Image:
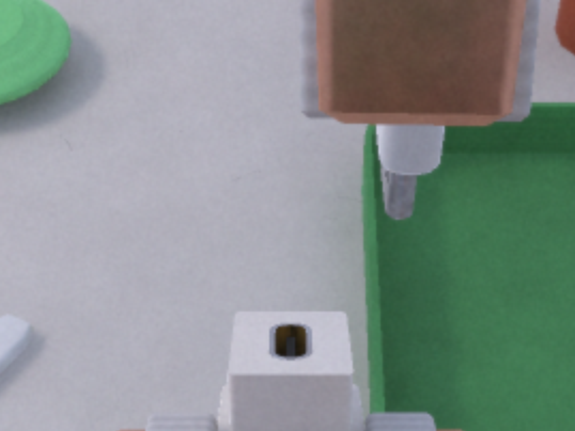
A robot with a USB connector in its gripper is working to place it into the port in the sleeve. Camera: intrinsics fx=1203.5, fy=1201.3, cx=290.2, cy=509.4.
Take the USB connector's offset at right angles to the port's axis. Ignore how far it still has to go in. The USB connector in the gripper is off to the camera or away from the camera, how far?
Away from the camera, 4 mm.

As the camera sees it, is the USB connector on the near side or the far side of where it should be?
the far side

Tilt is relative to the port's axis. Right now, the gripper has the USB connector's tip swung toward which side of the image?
Left

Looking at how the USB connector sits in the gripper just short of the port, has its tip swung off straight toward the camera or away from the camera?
Its tip has swung 23° away from the camera.

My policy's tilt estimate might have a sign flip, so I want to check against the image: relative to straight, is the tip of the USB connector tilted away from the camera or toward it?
The tip is tilted away from the camera.

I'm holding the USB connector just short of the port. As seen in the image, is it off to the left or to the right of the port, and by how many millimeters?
To the right, 9 mm
